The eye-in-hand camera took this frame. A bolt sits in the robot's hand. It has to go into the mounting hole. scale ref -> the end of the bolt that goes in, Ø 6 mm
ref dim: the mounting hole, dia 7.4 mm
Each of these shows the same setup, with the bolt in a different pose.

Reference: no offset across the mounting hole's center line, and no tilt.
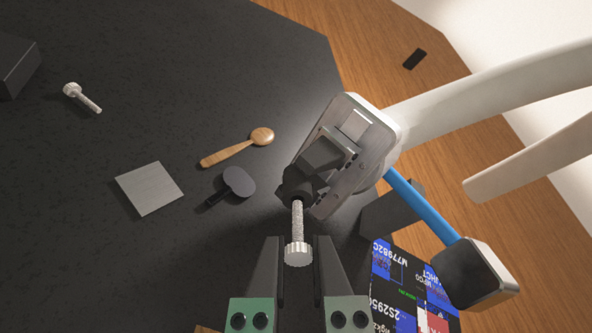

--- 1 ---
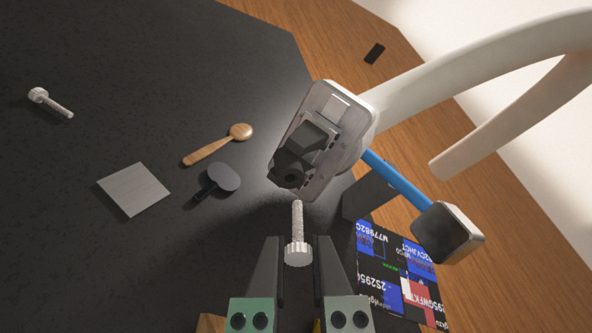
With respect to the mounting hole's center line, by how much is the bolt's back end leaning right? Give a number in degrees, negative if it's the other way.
-8

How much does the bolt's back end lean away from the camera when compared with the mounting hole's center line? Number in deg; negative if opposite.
-1

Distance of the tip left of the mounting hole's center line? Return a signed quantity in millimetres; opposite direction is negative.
-1

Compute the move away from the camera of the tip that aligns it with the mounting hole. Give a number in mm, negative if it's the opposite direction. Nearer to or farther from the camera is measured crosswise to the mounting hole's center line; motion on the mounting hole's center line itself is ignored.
-1

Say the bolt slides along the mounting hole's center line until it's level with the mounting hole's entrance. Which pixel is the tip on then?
(292, 180)

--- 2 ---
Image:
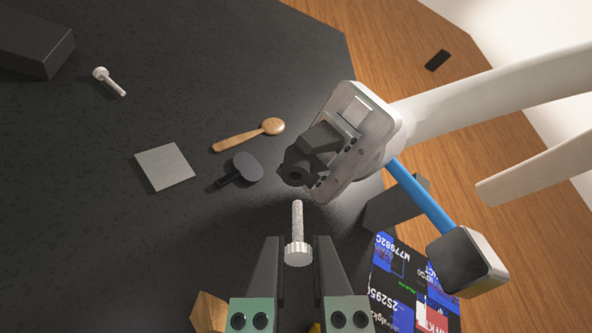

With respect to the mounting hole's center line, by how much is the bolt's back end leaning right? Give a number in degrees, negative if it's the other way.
4

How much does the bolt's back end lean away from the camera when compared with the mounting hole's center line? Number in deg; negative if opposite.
-1

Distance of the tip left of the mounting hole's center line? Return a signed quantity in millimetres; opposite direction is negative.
-3

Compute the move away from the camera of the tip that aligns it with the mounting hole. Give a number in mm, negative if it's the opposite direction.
-3

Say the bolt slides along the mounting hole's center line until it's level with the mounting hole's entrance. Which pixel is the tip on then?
(299, 180)
